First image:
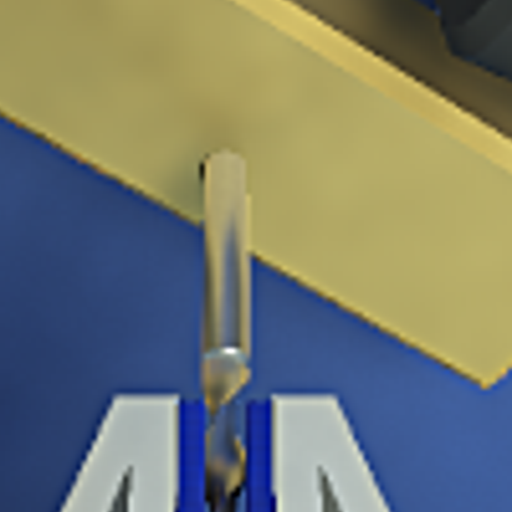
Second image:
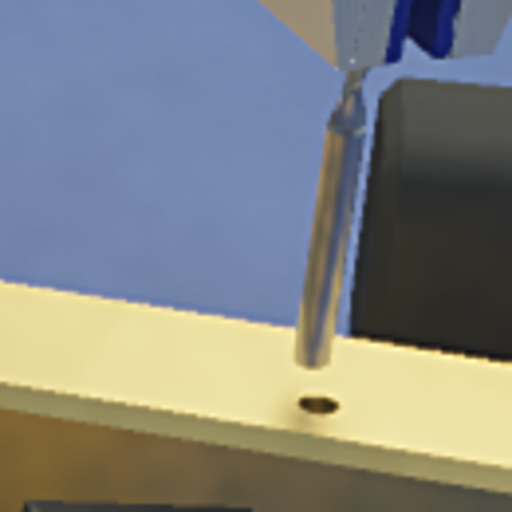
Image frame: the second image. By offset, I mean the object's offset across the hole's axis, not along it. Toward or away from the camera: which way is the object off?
Away from the camera
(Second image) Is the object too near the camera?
No
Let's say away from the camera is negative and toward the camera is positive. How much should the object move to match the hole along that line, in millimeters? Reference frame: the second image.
+3 mm
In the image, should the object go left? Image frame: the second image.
No
